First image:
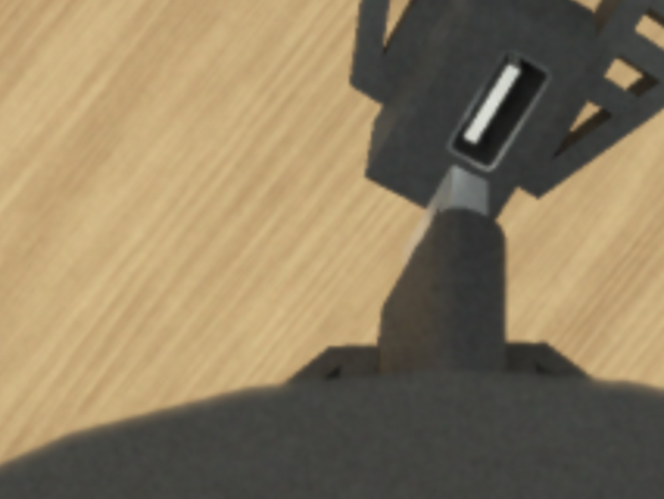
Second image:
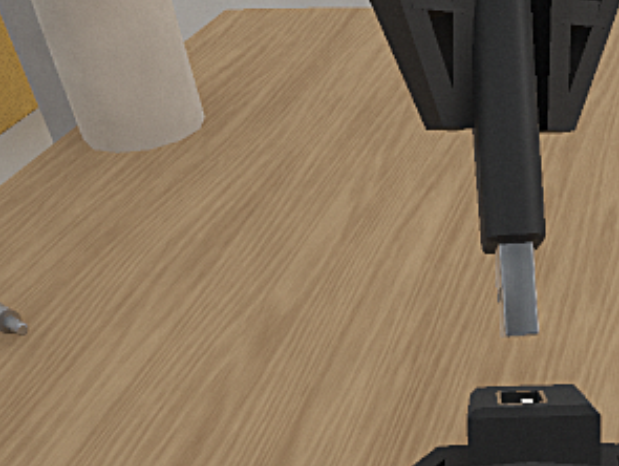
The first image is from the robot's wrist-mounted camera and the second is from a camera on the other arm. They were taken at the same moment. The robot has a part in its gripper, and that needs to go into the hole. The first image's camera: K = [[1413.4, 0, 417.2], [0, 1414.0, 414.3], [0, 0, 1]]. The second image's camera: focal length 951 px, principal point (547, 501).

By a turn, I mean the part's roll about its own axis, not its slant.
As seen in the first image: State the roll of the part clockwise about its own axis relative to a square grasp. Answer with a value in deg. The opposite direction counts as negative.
27.5

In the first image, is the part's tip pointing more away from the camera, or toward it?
away
